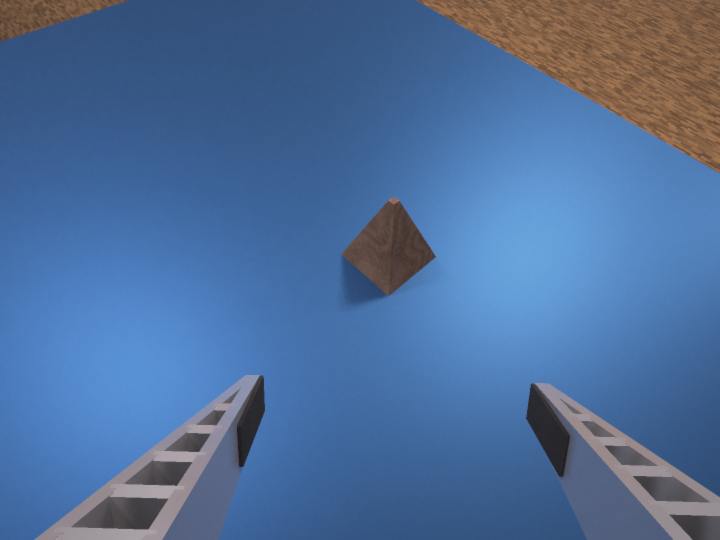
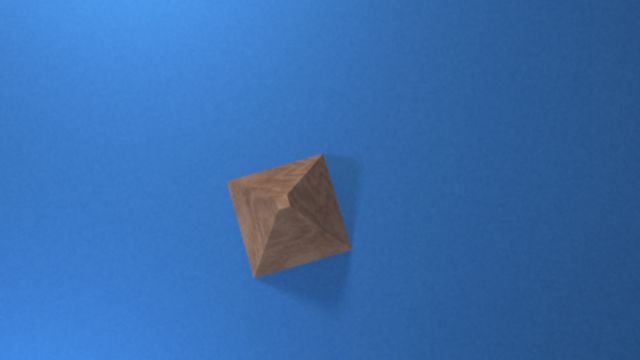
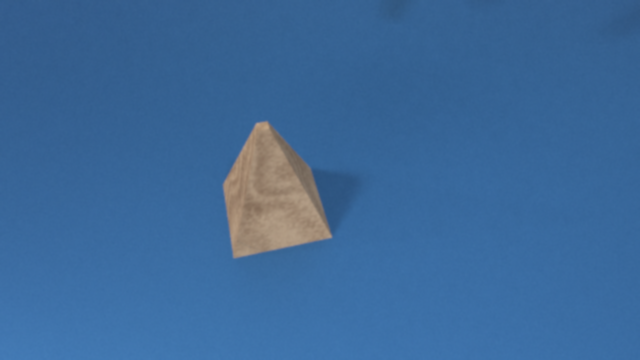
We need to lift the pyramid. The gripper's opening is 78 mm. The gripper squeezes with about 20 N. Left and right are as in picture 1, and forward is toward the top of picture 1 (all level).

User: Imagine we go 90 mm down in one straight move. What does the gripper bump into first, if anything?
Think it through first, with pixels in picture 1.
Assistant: Path of the gripper's tip: (395, 397) to (382, 462)
Height above the table: 119 mm to 29 mm
Nothing is in the way.
Answer: Nothing
